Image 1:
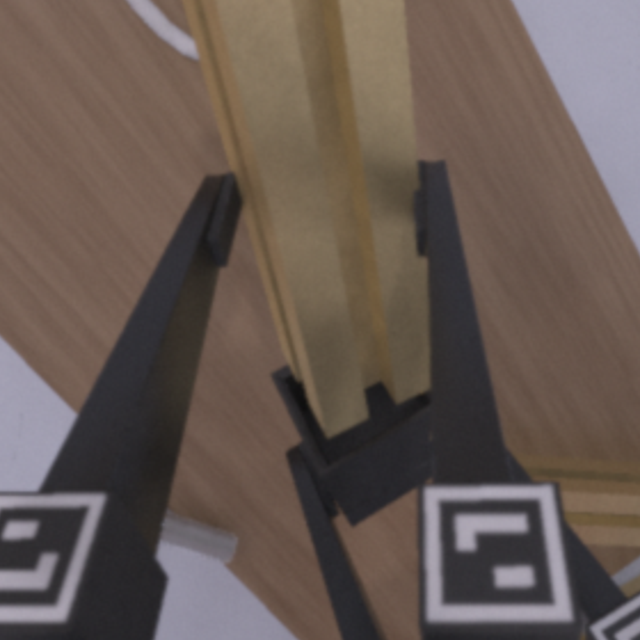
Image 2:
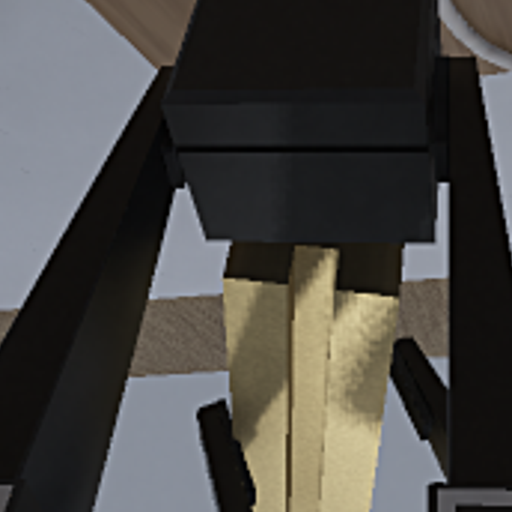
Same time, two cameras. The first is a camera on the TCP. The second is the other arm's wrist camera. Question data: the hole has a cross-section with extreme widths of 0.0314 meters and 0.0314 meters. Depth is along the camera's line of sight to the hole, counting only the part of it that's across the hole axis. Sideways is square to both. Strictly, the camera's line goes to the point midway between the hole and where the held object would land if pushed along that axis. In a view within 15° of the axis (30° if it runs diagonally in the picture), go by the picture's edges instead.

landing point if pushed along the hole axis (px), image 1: (368, 392)
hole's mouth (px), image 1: (352, 387)
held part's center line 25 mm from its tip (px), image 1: (344, 303)
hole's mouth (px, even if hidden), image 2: (332, 155)

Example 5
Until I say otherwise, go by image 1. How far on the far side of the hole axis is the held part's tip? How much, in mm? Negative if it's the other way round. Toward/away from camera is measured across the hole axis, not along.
-3.9
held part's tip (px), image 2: (322, 217)
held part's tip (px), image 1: (356, 368)
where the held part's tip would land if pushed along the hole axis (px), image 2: (313, 173)
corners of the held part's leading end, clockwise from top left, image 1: (282, 352), (382, 308), (436, 385), (327, 438)
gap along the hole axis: 11.8 mm

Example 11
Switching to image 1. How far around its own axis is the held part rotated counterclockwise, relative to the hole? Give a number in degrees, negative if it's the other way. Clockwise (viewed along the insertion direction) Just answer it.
0

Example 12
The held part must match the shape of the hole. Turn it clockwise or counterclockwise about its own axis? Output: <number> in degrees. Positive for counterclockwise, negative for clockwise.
0
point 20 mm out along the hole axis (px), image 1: (332, 345)
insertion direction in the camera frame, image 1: [0.25, 0.70, 0.67]

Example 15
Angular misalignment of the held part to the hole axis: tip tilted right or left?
left
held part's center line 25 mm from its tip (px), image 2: (318, 299)

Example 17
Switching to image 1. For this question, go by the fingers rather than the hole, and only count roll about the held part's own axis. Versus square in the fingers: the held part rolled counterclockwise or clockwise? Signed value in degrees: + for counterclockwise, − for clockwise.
28

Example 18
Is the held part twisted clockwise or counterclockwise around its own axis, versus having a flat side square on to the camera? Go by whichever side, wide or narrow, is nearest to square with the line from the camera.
counterclockwise

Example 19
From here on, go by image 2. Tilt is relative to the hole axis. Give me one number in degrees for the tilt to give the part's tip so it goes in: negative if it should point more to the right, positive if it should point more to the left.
+9°

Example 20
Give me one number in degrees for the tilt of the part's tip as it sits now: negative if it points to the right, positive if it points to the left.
-9°
